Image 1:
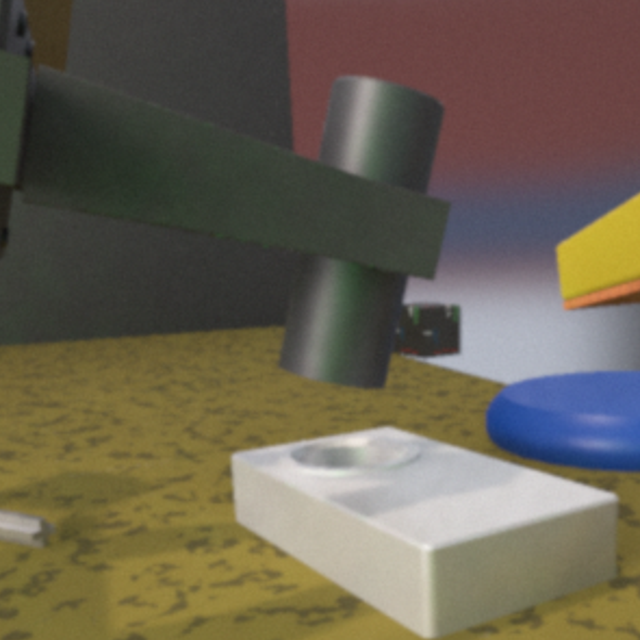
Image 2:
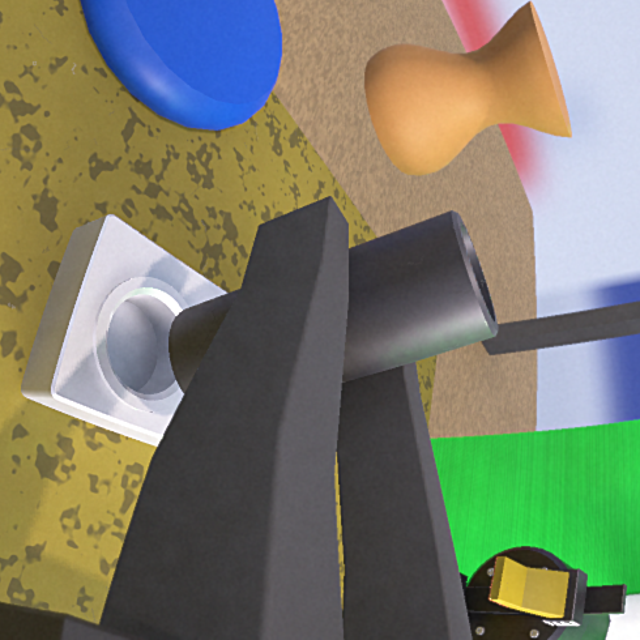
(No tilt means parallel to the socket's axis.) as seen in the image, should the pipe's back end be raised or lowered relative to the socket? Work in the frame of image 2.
it should be lowered.
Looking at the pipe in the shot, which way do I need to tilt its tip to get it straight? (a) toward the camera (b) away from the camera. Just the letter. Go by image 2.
b
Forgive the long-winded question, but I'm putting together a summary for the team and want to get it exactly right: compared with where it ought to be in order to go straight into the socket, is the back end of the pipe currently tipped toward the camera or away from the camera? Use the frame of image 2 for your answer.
Away
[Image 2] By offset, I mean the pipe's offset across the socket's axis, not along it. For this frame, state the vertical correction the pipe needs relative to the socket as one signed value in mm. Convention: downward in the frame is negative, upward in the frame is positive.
+6.2 mm
